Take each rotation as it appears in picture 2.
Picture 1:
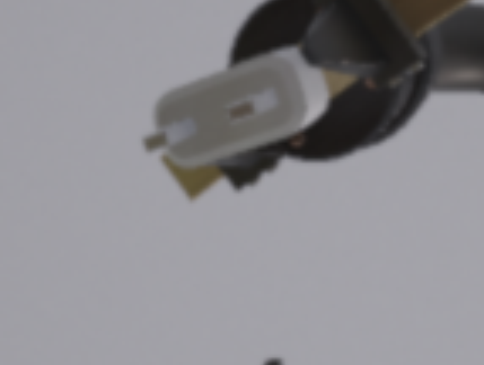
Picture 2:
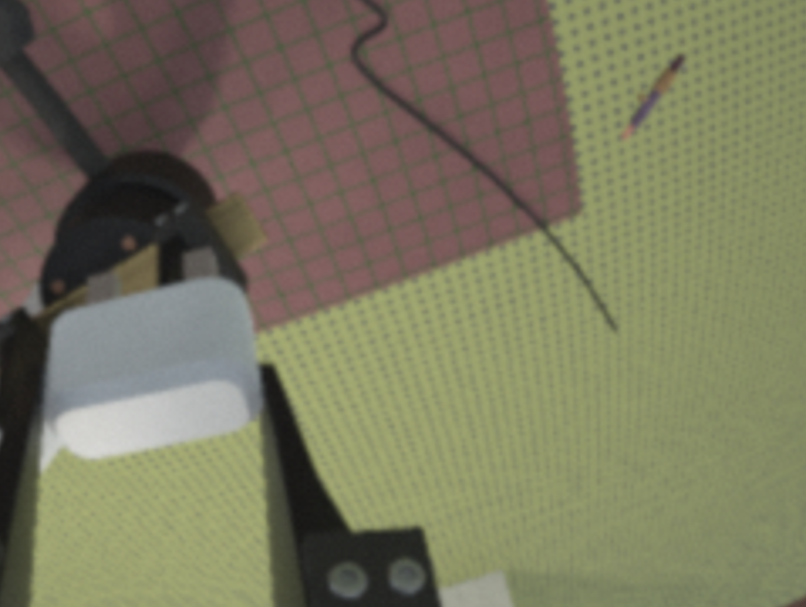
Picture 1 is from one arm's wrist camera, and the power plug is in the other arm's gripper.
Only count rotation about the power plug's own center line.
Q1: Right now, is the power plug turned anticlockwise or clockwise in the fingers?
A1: anticlockwise

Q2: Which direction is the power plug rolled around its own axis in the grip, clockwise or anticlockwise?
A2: anticlockwise
